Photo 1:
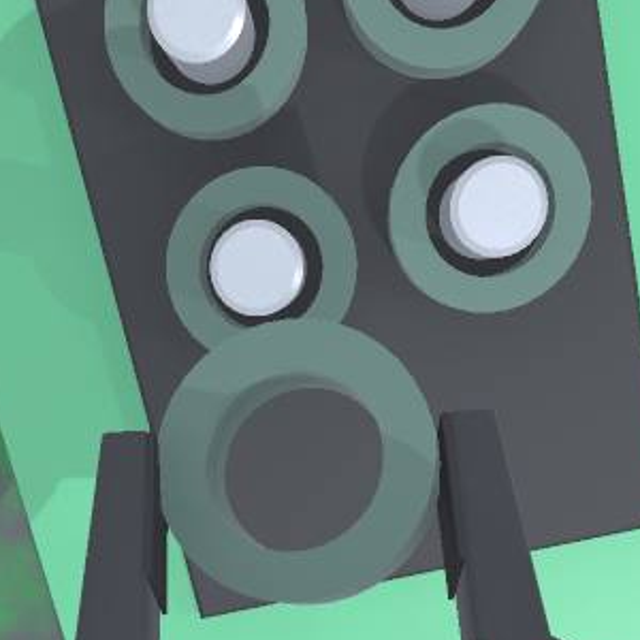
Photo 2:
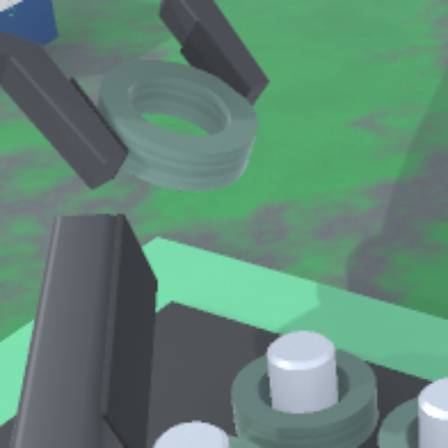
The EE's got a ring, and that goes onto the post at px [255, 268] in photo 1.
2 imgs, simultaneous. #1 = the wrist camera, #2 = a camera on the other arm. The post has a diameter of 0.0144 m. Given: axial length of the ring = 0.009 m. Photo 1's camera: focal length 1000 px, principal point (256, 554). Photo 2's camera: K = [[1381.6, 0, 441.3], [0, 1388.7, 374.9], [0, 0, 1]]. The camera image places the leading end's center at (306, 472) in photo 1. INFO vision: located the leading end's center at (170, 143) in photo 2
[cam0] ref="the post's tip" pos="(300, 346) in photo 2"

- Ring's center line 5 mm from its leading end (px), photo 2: (175, 122)
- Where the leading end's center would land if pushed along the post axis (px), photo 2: (195, 325)
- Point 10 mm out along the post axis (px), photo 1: (250, 267)
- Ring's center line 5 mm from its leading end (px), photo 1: (298, 465)
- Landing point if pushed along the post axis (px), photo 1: (315, 421)
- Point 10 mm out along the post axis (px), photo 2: (296, 305)
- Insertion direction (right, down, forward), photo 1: [0.08, -0.27, 0.96]

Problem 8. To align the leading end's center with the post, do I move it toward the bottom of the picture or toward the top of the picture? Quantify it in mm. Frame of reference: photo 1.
Up, 23.4 mm

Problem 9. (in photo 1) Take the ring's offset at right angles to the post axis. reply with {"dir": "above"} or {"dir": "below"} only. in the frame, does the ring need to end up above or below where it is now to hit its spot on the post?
{"dir": "above"}

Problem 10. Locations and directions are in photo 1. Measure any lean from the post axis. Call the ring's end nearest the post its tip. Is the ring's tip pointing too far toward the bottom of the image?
Yes

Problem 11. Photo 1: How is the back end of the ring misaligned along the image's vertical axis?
Tilted up

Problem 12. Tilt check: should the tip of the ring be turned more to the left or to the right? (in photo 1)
left

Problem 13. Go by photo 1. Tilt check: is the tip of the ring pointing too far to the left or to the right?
right

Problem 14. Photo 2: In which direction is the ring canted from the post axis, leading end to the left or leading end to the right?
Left
